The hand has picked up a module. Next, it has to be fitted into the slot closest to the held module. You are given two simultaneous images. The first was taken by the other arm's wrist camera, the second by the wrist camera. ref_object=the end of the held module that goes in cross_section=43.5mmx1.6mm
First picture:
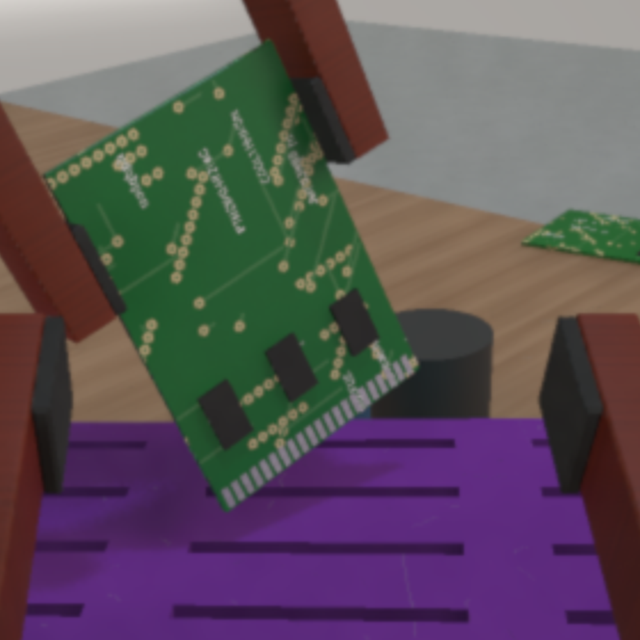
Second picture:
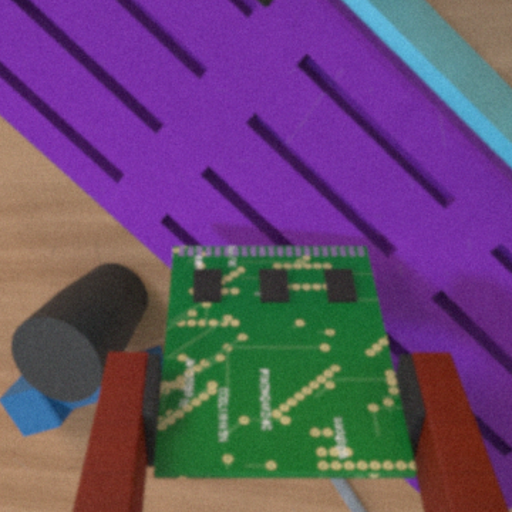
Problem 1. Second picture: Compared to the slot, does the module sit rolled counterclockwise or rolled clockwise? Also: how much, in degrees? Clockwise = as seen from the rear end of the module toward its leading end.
38° counterclockwise
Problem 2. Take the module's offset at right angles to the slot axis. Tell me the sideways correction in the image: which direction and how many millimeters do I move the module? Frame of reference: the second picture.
Left, 2.4 mm
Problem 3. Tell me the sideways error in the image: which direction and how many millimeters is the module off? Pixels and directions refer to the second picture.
Right, 2.4 mm
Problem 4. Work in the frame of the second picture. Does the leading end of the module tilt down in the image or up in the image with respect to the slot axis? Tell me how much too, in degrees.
10° up
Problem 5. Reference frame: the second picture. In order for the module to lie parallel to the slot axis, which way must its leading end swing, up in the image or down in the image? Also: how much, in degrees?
10° down
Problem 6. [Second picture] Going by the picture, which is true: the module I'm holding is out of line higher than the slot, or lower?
higher
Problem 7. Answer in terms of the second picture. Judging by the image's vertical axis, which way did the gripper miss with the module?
Up
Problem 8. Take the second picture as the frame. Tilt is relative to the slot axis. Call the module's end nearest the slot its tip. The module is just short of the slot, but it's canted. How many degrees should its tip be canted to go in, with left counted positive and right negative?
-18°
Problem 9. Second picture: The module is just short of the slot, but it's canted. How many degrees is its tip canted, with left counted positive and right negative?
+18°
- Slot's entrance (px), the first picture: (329, 492)
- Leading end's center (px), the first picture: (324, 437)
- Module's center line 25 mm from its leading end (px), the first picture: (264, 316)
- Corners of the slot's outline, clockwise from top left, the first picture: (205, 487), (458, 487), (459, 497), (202, 497)
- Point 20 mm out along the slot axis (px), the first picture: (324, 391)
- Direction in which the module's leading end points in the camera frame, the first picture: [0.42, 0.84, 0.33]
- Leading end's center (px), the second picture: (269, 248)
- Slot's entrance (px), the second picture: (273, 234)
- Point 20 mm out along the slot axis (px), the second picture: (250, 271)
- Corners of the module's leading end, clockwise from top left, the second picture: (174, 245), (365, 245), (364, 251), (174, 251)
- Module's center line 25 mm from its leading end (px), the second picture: (274, 321)
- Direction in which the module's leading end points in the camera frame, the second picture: [0.00, -0.66, 0.75]
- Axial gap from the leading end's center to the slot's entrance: 12.9 mm
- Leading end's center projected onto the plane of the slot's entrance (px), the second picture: (284, 225)
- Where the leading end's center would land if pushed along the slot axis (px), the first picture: (327, 503)
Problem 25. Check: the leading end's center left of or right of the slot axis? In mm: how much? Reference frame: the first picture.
0.4 mm left
